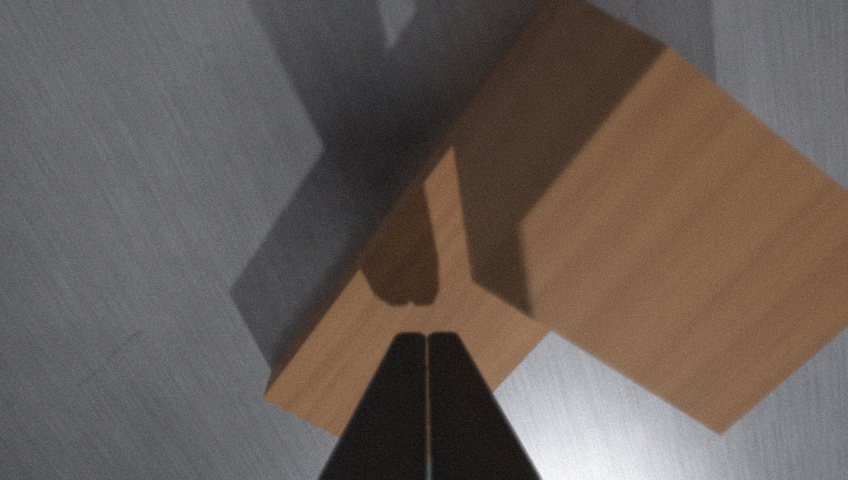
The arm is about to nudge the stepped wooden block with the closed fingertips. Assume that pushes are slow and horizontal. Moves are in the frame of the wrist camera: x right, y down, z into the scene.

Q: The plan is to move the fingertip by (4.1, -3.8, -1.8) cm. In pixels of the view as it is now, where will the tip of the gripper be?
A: (642, 166)

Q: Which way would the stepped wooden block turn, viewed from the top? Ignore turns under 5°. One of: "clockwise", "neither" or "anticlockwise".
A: anticlockwise
